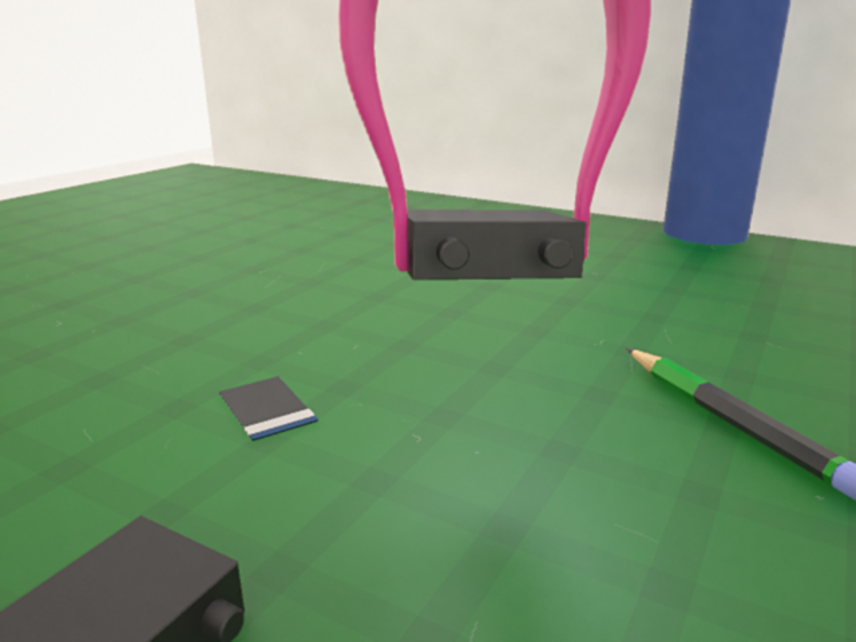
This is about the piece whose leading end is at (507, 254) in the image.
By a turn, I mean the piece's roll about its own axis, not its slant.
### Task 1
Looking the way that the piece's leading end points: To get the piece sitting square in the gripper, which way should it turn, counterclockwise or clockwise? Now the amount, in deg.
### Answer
clockwise, 3°
